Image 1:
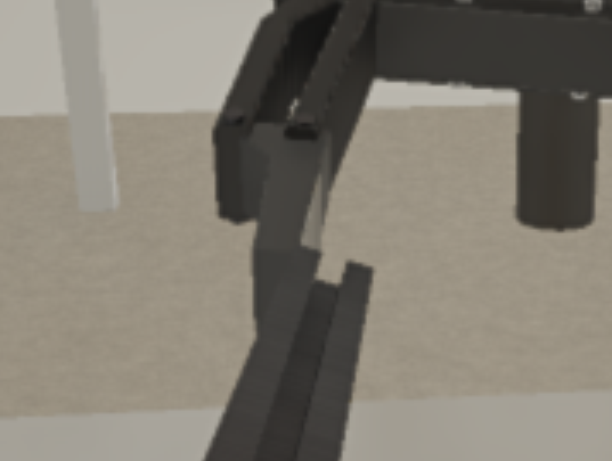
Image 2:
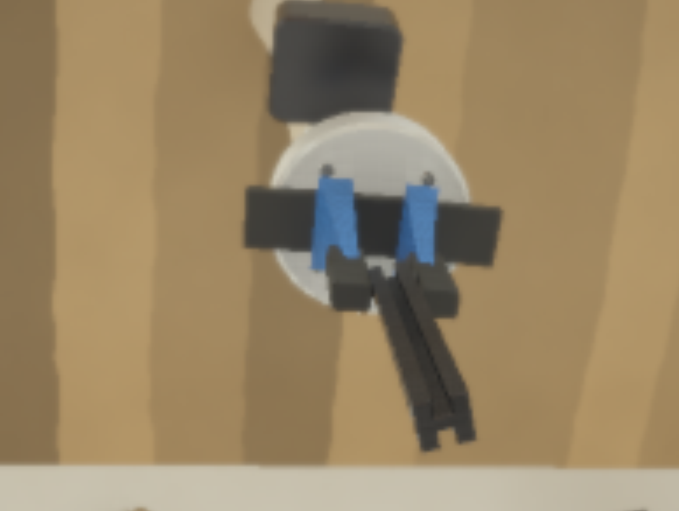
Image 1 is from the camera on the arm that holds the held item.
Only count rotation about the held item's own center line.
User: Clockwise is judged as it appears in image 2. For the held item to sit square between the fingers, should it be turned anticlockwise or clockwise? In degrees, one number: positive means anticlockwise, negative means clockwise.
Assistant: -18.6
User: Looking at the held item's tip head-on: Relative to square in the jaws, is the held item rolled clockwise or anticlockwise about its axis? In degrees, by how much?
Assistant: anticlockwise, 18.6°
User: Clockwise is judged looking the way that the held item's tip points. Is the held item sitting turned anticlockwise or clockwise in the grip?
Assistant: clockwise
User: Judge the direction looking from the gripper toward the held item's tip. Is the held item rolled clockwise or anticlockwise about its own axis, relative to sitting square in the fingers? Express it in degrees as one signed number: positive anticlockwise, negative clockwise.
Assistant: -18.6
